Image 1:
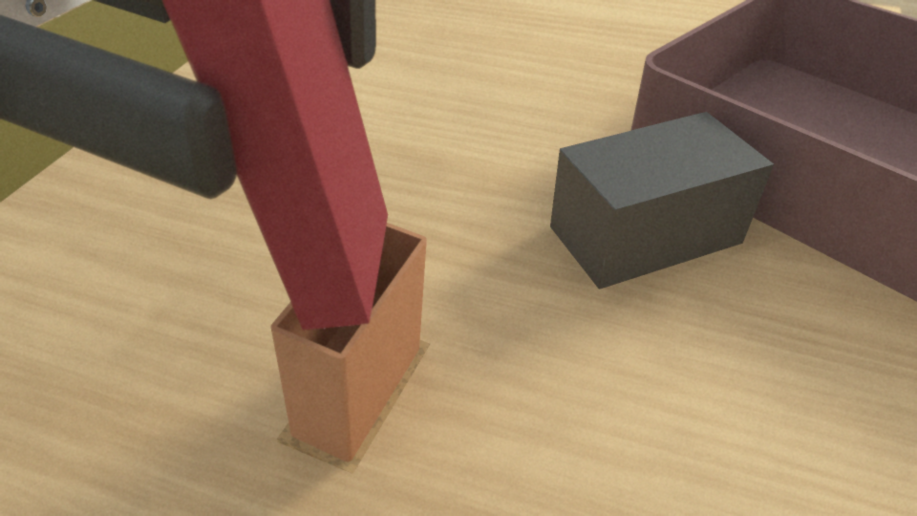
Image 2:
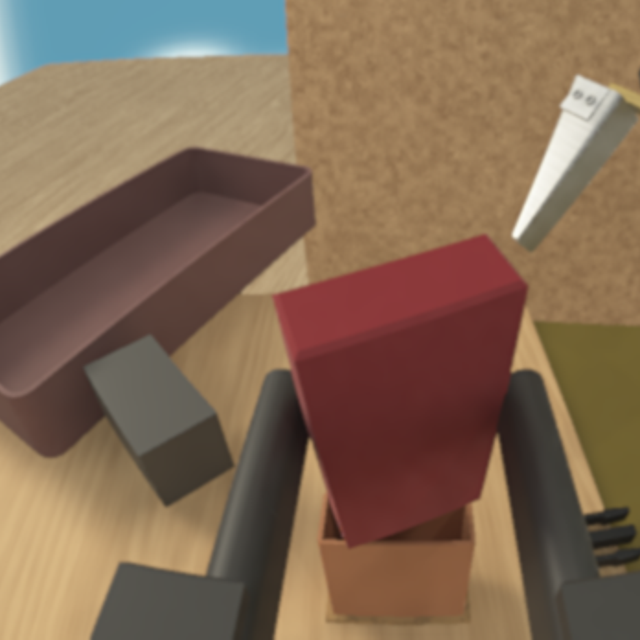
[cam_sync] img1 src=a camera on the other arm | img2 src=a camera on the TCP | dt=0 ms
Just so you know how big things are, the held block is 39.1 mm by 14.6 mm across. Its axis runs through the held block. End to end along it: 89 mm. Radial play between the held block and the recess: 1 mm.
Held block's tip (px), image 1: (350, 270)
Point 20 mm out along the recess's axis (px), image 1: (351, 219)
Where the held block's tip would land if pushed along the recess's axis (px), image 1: (351, 287)
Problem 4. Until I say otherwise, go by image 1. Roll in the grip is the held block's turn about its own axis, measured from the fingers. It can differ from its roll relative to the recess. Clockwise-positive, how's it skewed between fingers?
-23°
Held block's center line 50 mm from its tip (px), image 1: (283, 70)
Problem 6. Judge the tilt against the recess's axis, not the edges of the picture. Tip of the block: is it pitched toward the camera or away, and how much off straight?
Toward, 8°
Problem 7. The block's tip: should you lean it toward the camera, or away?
away
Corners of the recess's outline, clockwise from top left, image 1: (365, 218), (421, 239), (340, 353), (276, 326)
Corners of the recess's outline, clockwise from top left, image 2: (327, 495), (466, 495), (471, 540), (321, 539)
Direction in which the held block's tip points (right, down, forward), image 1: [0.15, 0.77, 0.62]
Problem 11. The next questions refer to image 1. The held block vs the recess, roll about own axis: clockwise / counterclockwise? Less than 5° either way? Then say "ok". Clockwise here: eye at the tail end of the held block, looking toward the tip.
Counterclockwise
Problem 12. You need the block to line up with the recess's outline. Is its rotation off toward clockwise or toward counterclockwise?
It's off toward counterclockwise.
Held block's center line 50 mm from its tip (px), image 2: (403, 416)
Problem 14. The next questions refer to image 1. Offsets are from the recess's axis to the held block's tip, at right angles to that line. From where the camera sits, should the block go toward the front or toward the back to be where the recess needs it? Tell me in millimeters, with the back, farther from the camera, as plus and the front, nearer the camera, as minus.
+2.5 mm
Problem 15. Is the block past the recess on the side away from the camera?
No
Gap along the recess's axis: 6.1 mm
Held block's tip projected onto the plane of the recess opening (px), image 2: (405, 517)
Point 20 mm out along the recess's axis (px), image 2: (395, 475)
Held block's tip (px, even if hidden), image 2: (405, 504)
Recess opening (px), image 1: (354, 279)
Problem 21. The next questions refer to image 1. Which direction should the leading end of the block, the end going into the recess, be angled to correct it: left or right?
left
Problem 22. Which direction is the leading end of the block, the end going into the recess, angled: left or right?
right
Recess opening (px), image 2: (396, 518)
